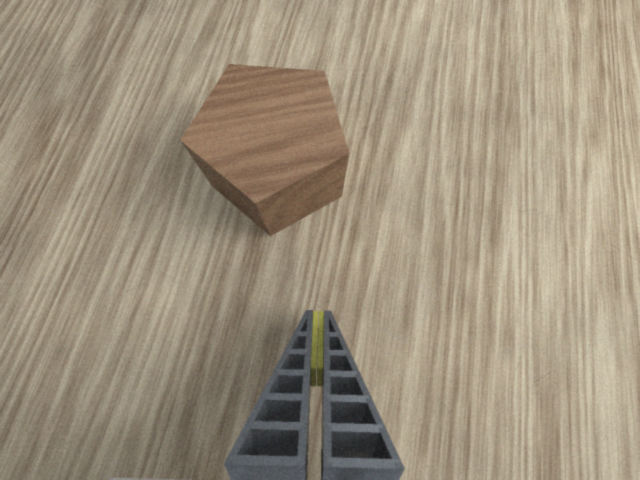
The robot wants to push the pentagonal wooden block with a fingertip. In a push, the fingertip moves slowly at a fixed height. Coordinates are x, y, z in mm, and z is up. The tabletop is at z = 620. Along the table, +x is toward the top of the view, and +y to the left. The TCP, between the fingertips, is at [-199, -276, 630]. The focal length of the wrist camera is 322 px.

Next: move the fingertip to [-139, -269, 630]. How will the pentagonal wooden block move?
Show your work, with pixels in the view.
The push goes from [318, 320] to [304, 193].
In the view, it goes mostly up.
The center of mass is at [274, 151]. Projected to the push's height, it's at [276, 162].
The push's line passes right of the center of mass.
Pushing up, right of the center of mass, turns it counterclockwise.
Answer: It slides, and turns counterclockwise by about 5° (seen from above).

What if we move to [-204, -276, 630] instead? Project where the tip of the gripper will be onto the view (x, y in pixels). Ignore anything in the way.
[318, 333]
